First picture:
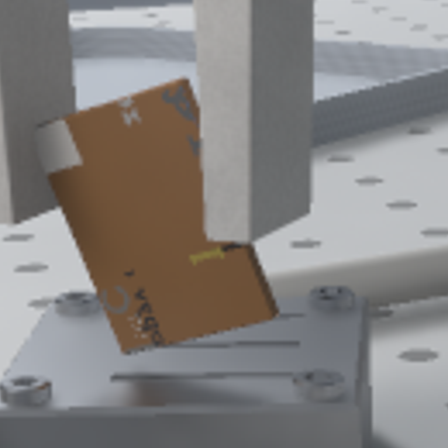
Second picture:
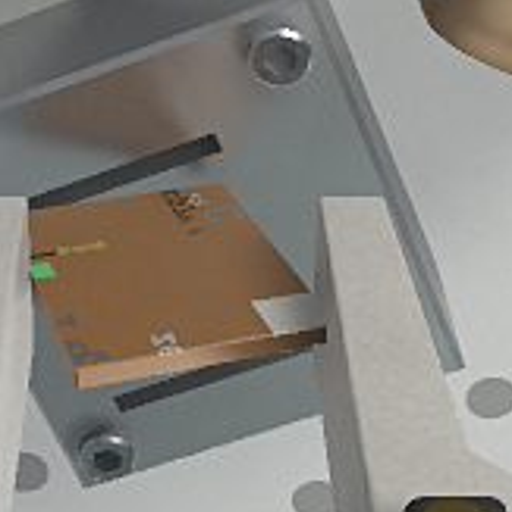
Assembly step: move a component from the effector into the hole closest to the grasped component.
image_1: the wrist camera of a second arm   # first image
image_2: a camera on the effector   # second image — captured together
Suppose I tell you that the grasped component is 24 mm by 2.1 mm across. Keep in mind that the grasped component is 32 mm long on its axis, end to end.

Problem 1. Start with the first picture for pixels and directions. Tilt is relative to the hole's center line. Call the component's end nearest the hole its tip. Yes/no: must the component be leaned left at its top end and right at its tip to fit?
no
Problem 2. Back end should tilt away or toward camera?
toward
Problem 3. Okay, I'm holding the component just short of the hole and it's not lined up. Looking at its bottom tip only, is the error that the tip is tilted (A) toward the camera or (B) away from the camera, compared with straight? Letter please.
A
